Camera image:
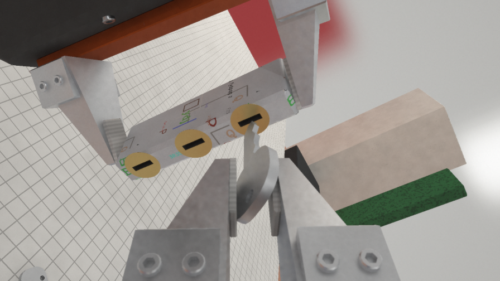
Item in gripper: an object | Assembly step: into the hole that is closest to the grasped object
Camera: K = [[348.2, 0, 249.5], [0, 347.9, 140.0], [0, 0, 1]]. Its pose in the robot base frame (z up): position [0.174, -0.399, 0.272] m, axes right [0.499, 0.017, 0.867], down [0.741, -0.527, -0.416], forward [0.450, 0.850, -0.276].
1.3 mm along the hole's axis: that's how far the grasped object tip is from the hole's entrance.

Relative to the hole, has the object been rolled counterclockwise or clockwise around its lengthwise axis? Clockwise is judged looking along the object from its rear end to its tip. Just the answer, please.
Counterclockwise
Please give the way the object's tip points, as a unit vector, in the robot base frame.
[0.00, 1.00, -0.03]
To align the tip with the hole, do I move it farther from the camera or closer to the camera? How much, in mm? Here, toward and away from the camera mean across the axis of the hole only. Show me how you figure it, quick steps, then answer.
Tip at x=252, y=124, hole at x=250, y=120
Gap along the axis ≈ 1.3 mm
Pushed straight in, it lands at x=252, y=122
Its miss has a component of 2.4 px farther from the camera
Scale that way ≈ 2.13 px/mm
Offset = 2.4 / 2.13 = 1.1 mm
So: Closer, 1.1 mm
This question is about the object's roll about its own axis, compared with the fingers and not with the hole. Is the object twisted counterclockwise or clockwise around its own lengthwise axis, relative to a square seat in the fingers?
Clockwise
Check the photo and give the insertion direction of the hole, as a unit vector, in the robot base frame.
[-0.13, 0.99, 0.05]
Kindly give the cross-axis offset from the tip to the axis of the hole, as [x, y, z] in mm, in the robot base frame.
[-1.4, -0.2, -0.2]
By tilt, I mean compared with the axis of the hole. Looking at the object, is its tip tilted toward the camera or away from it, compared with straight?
away
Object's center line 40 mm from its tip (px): x=254, y=192
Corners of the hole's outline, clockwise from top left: x=237, y=122, x=259, y=113, x=262, y=117, x=240, y=127
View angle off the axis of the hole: 36°
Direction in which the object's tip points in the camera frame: [-0.01, -0.51, 0.86]
